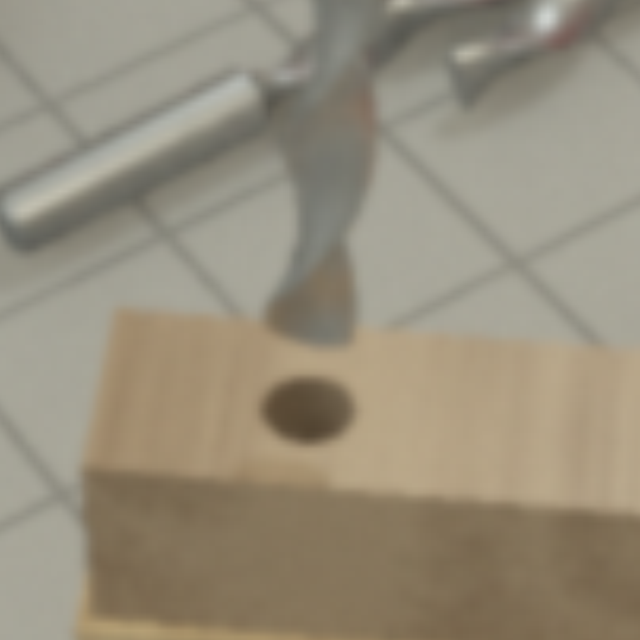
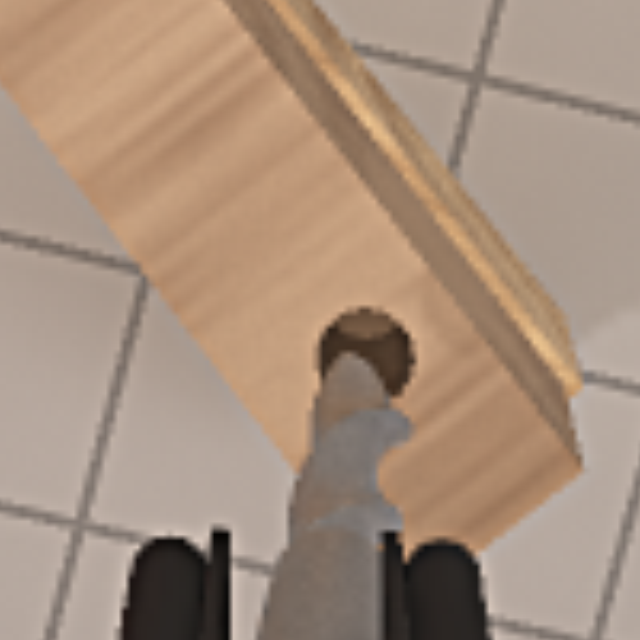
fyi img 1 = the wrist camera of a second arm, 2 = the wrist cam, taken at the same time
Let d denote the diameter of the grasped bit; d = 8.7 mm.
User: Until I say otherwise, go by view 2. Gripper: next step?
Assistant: Tilt the grasped bit's back end 3 degrees right and 3 degrees to the far side, pivoting on its leading end. Then slide it straight in.
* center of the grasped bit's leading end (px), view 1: (308, 330)
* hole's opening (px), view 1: (308, 409)
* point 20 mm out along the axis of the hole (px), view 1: (308, 257)
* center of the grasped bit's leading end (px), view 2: (366, 399)
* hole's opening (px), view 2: (365, 358)
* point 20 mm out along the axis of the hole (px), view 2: (365, 440)
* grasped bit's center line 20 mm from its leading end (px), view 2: (352, 477)
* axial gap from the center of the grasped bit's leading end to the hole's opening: 11 mm
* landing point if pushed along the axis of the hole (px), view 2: (366, 357)
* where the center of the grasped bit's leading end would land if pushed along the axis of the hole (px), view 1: (308, 410)
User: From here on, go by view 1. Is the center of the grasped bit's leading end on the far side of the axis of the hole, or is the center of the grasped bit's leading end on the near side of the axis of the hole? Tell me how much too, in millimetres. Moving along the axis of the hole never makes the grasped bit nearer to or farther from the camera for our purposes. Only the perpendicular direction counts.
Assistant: 0 mm
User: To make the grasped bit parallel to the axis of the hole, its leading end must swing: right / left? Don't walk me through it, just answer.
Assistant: right
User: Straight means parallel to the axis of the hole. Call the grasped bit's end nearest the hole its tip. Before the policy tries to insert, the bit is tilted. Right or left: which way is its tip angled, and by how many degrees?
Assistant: Left, 4 degrees
